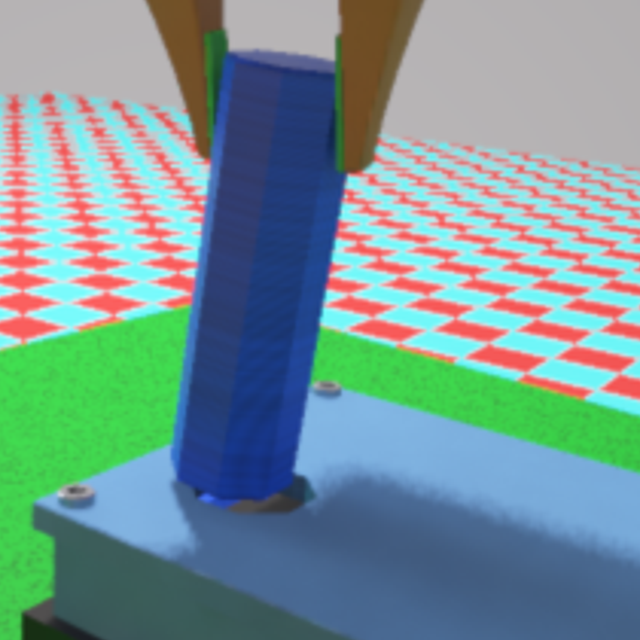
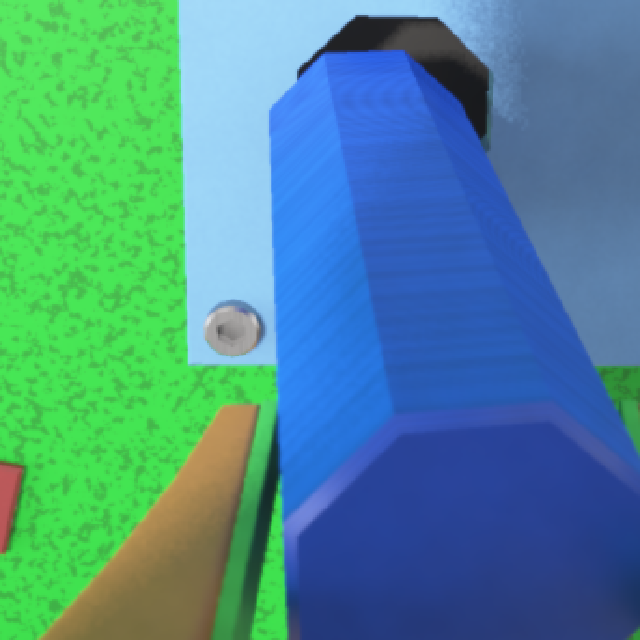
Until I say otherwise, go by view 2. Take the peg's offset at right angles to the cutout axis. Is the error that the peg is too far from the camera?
Yes
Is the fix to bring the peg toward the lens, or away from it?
Toward the lens, 2.8 mm.
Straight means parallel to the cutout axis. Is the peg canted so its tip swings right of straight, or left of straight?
Left
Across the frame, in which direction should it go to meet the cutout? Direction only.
right
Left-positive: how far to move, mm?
-3.3 mm
